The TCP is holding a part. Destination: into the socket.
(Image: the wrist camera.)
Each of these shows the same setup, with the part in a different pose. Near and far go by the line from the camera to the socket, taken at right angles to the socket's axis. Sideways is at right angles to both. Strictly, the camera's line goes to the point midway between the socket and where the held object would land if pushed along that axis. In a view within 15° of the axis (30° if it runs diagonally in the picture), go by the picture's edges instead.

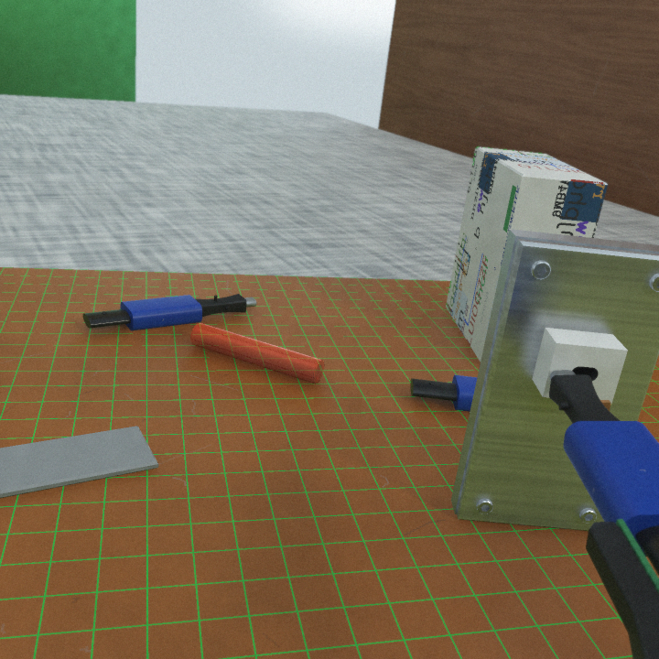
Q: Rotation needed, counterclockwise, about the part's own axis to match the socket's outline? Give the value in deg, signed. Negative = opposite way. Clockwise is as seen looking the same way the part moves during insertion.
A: -7
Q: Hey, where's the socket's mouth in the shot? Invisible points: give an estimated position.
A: (584, 374)
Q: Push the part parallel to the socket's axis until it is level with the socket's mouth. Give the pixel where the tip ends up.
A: (561, 375)

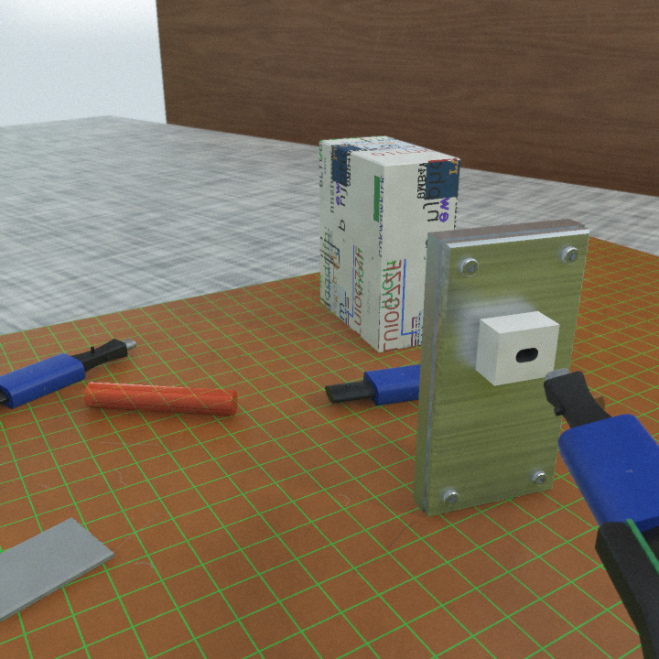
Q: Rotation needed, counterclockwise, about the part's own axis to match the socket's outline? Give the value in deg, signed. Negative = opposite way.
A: -18
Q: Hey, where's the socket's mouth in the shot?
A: (527, 355)
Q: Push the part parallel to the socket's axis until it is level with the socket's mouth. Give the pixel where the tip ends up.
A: (531, 356)

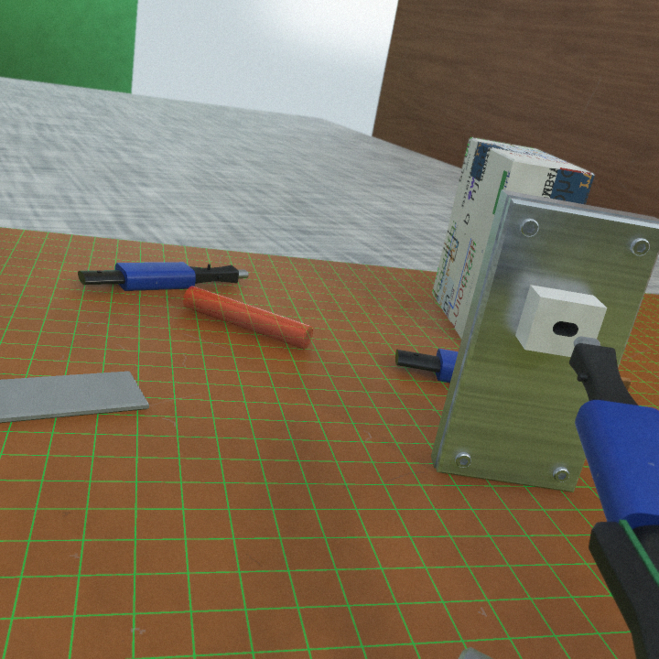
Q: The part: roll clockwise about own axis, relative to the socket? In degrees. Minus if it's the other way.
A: -3
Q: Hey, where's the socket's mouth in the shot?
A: (565, 329)
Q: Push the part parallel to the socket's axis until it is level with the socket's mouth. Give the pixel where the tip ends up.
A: (568, 322)

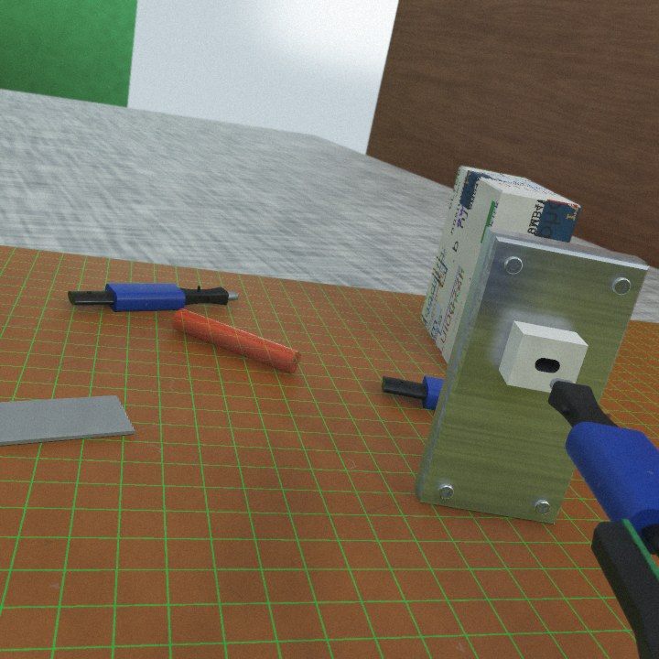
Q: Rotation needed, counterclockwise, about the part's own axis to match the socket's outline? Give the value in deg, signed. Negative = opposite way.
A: 0
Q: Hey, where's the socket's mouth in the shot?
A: (547, 365)
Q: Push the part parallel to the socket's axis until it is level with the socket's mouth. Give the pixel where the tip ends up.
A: (547, 365)

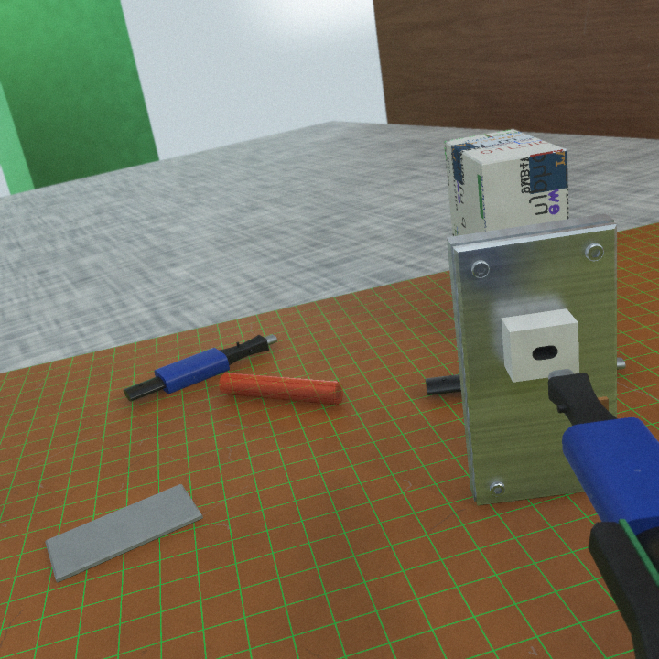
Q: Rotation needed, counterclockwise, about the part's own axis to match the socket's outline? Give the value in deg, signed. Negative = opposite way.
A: 0
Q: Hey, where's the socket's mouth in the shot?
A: (545, 352)
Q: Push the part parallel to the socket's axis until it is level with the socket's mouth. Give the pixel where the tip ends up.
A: (544, 352)

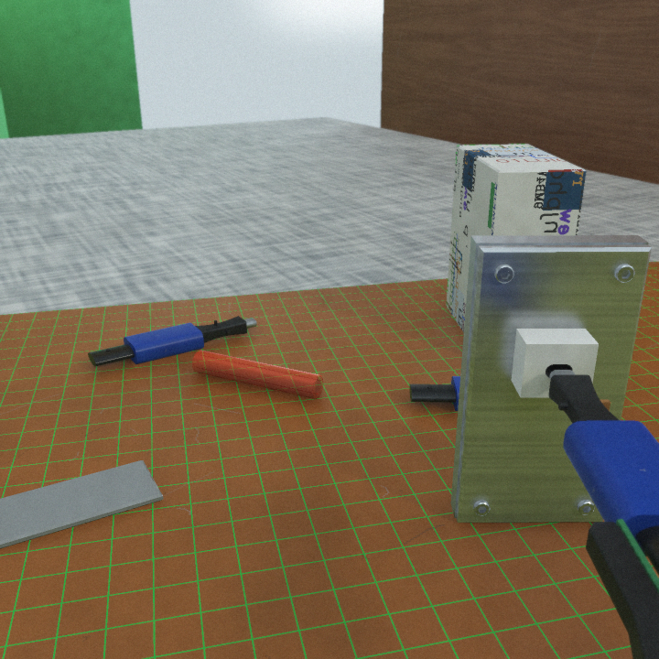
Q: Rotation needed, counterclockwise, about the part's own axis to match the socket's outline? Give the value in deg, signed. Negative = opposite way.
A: 0
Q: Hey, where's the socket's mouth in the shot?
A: (558, 371)
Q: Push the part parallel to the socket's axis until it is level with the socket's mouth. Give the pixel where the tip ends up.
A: (558, 371)

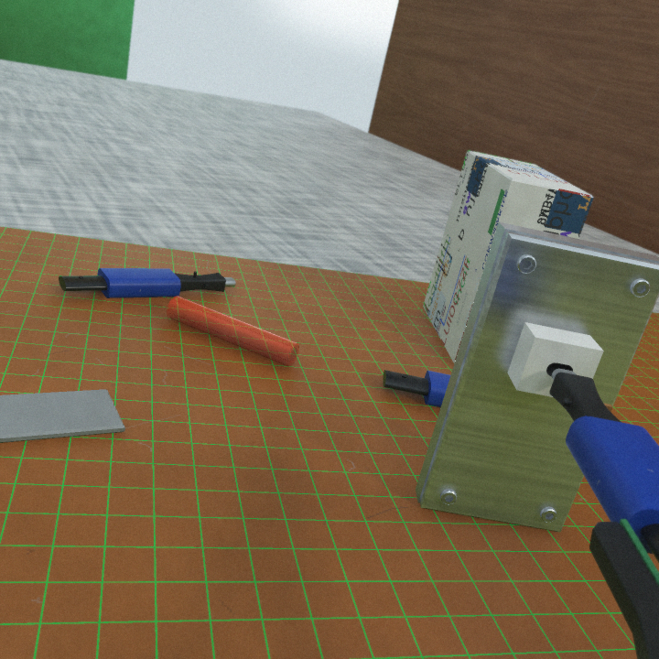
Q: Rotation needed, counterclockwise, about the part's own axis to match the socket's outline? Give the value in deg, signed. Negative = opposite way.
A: 0
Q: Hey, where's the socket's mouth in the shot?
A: (559, 370)
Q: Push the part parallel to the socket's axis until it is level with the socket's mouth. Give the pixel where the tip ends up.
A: (560, 371)

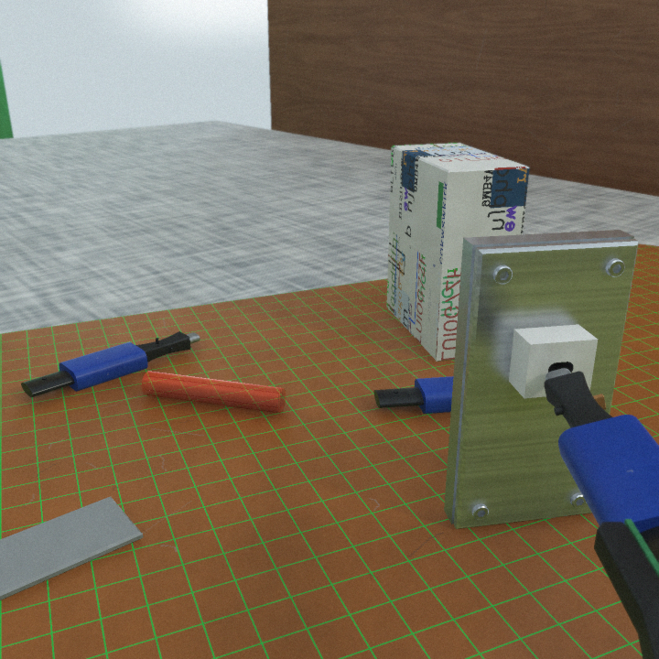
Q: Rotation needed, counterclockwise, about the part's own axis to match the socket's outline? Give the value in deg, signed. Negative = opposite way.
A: -17
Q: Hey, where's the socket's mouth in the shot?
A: (560, 369)
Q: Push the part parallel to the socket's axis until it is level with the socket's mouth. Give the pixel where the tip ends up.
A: (553, 371)
